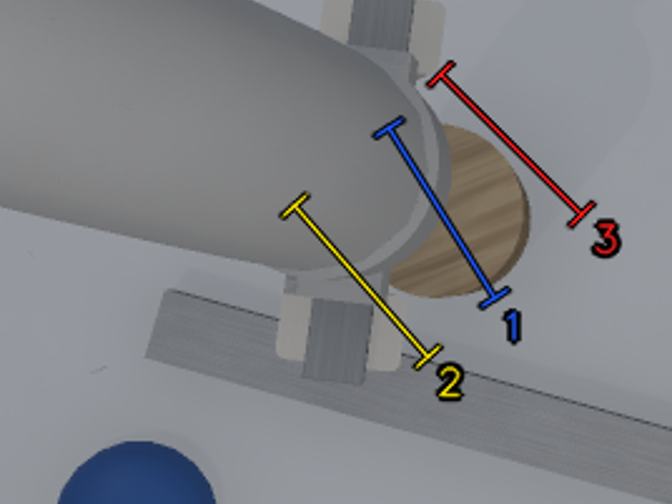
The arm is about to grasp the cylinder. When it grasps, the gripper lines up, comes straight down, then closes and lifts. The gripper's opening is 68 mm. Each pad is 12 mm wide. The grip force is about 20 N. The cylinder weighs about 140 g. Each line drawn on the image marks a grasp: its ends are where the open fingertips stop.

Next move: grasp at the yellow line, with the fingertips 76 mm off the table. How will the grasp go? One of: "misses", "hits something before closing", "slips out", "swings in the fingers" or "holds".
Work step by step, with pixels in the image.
Open fingertips: [294, 205] and [427, 356]
Way in: clear.
The fingers overlap it by 11 mm from their tips.
They meet a corner or a slope.
That's too steep for friction to hold.
Answer: slips out
